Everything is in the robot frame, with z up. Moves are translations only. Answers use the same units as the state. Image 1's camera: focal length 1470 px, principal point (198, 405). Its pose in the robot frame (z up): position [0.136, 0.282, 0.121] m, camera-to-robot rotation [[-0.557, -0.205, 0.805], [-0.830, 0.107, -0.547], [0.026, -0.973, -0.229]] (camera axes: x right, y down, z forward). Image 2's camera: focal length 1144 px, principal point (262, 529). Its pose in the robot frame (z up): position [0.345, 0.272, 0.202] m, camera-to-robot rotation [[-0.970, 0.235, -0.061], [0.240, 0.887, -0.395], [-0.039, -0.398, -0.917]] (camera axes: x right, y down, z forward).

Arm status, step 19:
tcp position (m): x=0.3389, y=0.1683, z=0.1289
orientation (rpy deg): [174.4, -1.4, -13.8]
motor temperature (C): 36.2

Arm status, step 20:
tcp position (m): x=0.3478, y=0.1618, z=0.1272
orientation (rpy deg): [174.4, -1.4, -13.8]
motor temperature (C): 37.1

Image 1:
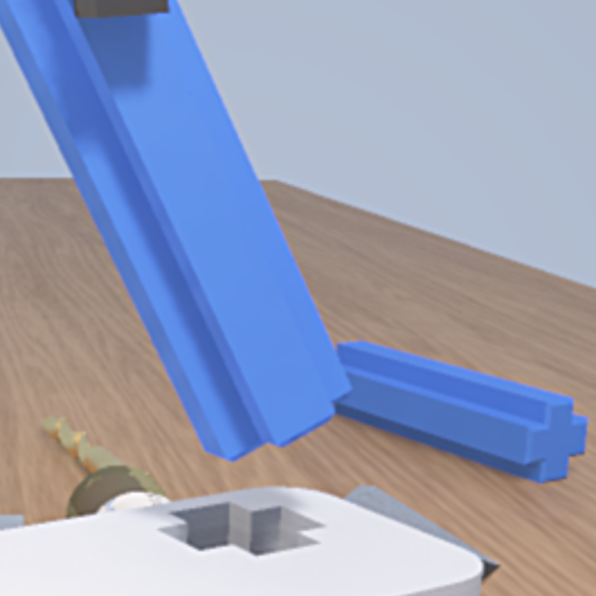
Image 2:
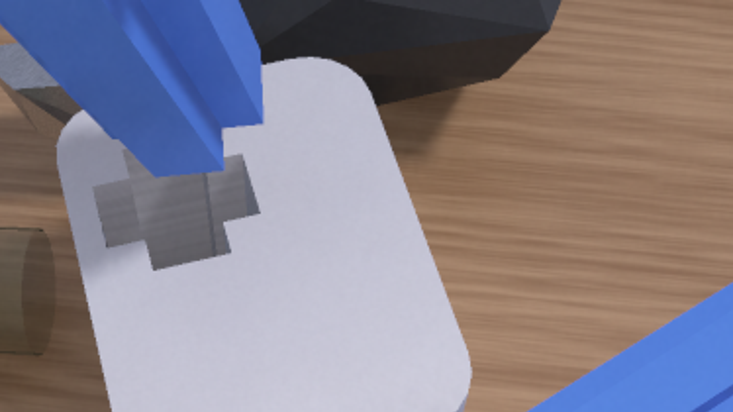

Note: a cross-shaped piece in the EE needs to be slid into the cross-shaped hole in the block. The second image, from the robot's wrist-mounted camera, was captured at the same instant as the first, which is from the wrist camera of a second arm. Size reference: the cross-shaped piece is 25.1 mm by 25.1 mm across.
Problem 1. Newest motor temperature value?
37.1 C
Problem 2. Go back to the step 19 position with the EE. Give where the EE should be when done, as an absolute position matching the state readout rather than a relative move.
x=0.3389, y=0.1683, z=0.1289
